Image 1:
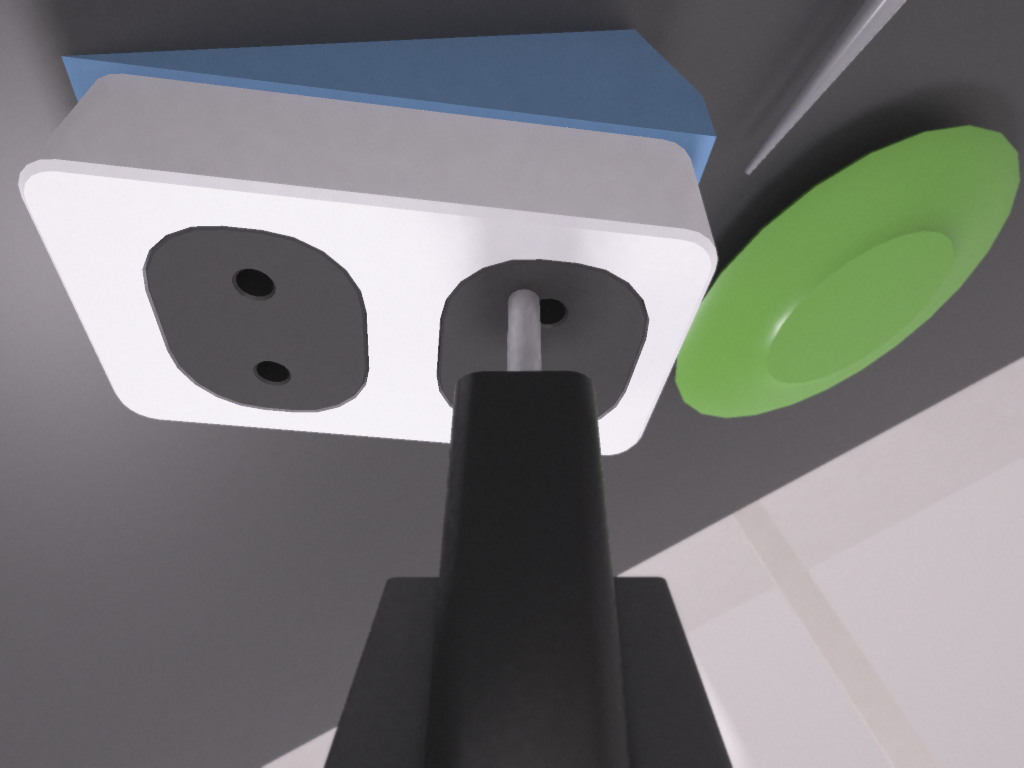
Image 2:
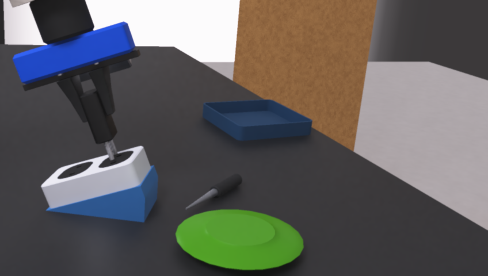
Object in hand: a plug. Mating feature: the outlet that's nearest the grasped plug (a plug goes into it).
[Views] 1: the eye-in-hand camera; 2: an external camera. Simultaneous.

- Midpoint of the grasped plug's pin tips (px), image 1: x=524, y=346
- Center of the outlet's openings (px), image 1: x=538, y=357
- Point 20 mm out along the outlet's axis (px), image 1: x=540, y=464
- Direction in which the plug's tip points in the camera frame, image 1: [0.01, -0.74, 0.67]
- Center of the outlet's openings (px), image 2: x=116, y=159
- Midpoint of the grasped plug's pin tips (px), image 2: x=114, y=157
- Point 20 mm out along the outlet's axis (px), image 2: x=108, y=139
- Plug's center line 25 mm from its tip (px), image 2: x=105, y=132
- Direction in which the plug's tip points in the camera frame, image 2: [0.28, 0.93, 0.25]
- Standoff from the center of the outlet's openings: 1.4 mm
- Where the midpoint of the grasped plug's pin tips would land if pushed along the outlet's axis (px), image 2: x=114, y=158
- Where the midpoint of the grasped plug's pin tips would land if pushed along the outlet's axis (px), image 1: x=524, y=340
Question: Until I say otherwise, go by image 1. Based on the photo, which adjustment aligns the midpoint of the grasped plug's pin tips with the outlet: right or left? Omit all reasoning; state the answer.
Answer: Right
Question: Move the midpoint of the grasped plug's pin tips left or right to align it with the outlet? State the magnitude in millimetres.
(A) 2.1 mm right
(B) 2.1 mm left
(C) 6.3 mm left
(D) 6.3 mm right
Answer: A
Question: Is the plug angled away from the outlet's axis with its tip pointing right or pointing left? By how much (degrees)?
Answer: 0.3° left
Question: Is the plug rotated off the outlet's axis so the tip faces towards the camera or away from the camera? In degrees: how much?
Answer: 1.6° away
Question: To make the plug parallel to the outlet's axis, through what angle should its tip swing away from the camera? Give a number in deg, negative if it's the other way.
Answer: -1.6
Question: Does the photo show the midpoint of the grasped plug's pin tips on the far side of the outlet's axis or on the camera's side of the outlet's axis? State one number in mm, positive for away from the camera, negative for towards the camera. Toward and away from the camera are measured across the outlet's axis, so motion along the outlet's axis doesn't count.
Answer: -3.9
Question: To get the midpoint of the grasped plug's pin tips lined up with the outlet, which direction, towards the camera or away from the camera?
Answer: Away
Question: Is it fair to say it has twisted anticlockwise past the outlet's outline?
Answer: Yes
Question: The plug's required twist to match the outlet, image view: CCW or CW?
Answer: CW
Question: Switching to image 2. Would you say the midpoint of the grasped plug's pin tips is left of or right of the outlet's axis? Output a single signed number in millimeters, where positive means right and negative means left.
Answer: -1.2
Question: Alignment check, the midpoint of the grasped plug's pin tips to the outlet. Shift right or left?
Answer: Right
